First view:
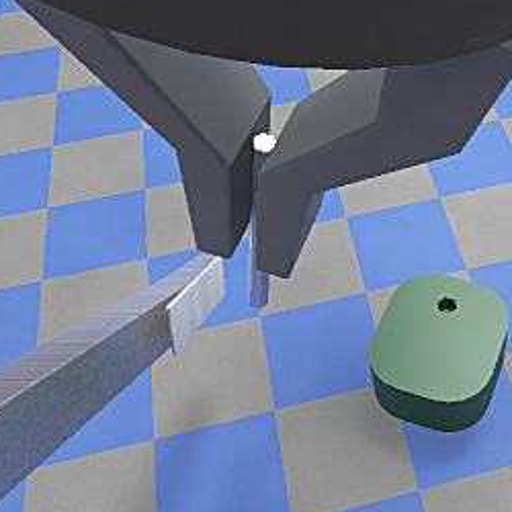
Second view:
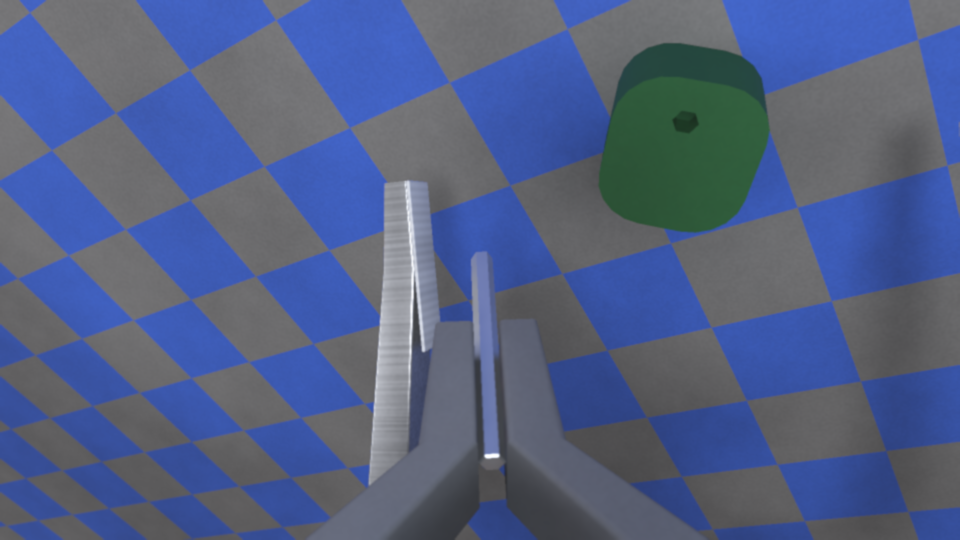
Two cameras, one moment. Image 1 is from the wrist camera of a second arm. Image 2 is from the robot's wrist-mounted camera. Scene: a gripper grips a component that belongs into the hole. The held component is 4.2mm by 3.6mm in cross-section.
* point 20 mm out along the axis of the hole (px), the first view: [447, 252]
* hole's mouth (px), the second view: [685, 122]
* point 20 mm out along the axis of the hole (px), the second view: [683, 179]
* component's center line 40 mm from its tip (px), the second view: [490, 423]
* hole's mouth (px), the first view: [447, 305]
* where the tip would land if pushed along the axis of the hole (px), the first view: [277, 354]
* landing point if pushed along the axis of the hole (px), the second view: [502, 198]
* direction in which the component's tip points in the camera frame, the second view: [-0.02, -0.65, 0.76]
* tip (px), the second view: [481, 258]

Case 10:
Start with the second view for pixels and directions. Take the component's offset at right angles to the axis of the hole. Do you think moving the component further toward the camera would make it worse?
No

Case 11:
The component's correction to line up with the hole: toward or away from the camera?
Toward
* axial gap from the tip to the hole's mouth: 20.9 mm

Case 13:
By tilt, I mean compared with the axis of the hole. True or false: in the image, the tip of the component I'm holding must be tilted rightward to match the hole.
True
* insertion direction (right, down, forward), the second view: [0.23, -0.63, 0.74]
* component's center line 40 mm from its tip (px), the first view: [263, 173]

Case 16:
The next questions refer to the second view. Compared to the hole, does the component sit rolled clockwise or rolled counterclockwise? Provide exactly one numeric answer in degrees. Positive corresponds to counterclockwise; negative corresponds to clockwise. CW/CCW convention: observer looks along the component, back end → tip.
6
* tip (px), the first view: [258, 301]
